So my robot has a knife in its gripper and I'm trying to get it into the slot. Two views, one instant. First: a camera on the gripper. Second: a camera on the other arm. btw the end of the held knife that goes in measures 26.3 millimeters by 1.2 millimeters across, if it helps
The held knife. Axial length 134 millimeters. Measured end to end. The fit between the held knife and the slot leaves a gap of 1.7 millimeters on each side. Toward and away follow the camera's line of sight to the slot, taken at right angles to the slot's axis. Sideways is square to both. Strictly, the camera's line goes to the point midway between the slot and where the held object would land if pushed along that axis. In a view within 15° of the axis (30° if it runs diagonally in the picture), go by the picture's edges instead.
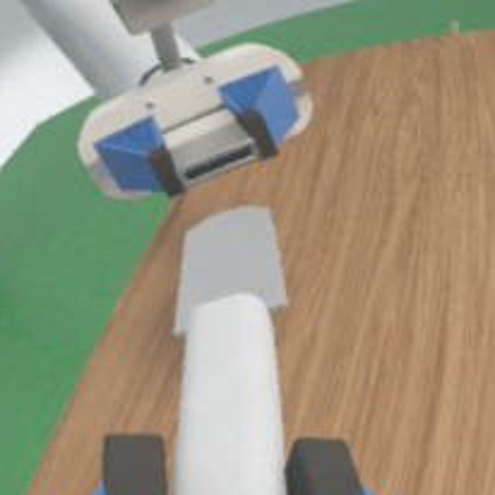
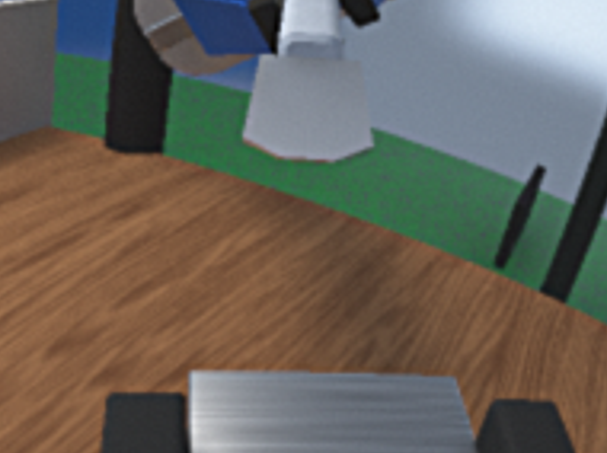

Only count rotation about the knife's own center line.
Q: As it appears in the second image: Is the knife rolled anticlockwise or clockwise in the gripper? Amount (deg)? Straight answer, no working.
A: Clockwise, 27°
